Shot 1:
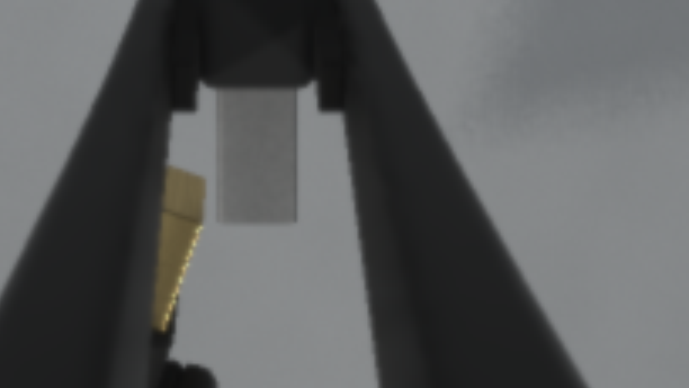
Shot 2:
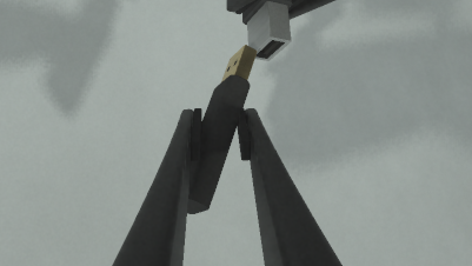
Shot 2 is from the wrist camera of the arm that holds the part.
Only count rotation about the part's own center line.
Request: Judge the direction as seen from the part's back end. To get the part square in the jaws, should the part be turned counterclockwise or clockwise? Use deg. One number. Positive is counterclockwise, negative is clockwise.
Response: 24

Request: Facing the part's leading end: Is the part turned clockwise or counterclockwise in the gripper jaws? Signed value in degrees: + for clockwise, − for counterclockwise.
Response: -24

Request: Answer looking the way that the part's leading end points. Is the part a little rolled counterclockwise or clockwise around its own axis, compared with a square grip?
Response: Clockwise

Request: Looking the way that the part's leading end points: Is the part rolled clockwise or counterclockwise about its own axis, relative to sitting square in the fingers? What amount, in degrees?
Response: 24° clockwise

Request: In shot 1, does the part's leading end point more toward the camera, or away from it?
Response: Toward
